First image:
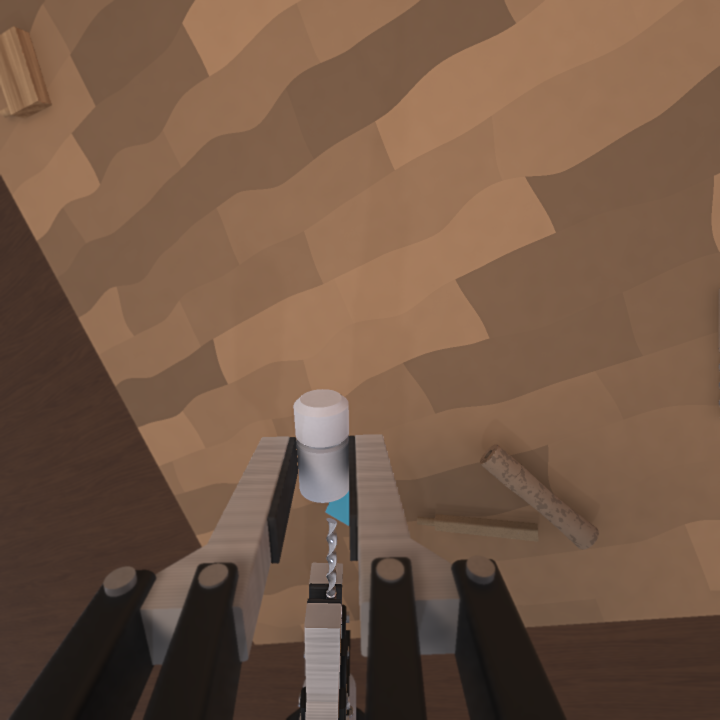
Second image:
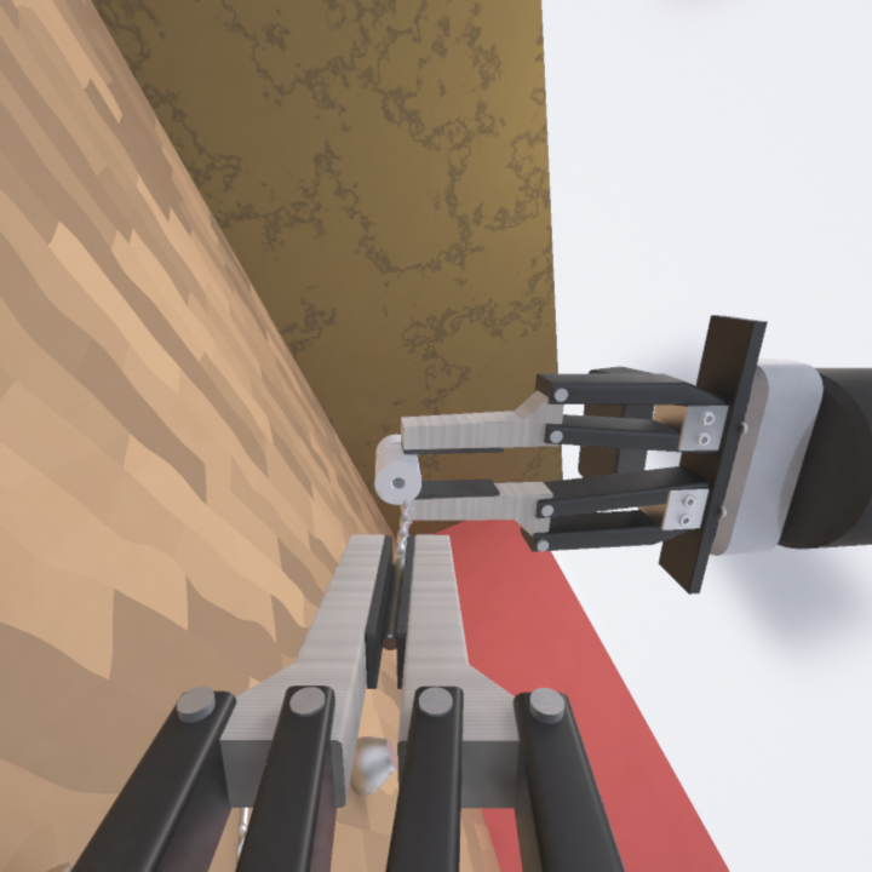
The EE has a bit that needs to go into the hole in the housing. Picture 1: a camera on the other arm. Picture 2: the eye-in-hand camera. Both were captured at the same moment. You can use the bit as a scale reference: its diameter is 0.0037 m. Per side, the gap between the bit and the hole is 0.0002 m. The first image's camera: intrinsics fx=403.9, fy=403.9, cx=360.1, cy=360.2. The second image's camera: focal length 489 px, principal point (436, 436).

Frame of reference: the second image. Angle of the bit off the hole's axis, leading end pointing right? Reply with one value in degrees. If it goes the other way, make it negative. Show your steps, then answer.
Leading end at (408, 503)
50 mm back along its center line: (395, 600)
If it were straight, that would be at (419, 608)
The difference has a component of 22.4 px left
At about 4.61 px/mm, that's 22.4 / 4.61 = 4.9 mm
Its rear end leans asin(4.9 / 50) = 6° that way, so its leading end points right
Answer: 6
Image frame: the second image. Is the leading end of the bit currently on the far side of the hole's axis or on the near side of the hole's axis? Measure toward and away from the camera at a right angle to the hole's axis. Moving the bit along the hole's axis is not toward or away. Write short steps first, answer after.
The second image: leading end at (408, 503), hole at (398, 483)
The first image: leading end at (331, 520), hole at (325, 485)
Let g be the gap along the axis, d the offset away from the second image's camera, and s the offset to the right in the second image
s ≈ 2.7 mm
In the second image it looks 6.5 mm out along the axis: 0.42 g + 0.91 d - 0.02 s = 6.5
In the first image it looks 10.7 mm out along the axis: 0.79 g + 0.1 d + 0.6 s = 10.7
Solving: g = 11.2 mm, d = 2.0 mm
Answer: Far side
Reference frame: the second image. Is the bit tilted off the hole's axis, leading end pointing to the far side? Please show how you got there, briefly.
If it were straight, the bit would be seen about 27° from end-on
It's seen about 25° from end-on
Its rear end leans 27 - 25 = 2° to the near side, so its leading end points to the far side
Answer: Yes
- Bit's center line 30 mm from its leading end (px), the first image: (331, 582)
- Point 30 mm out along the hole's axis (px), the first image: (328, 559)
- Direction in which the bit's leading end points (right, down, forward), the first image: [0.04, -0.89, -0.45]
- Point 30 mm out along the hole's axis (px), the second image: (401, 529)
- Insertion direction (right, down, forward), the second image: [-0.10, -0.33, 0.94]
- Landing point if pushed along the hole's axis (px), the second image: (406, 488)
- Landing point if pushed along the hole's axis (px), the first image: (330, 491)
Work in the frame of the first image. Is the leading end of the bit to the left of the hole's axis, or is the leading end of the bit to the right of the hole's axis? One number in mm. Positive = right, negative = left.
1.6
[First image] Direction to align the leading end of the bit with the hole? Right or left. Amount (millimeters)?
Left, 1.6 mm
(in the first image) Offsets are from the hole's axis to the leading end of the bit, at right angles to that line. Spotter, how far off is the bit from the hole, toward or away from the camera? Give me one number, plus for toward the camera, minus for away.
+3.0 mm
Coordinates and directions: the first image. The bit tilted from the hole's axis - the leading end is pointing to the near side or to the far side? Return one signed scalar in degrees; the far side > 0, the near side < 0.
-6
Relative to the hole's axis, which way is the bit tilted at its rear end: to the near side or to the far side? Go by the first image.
Far side
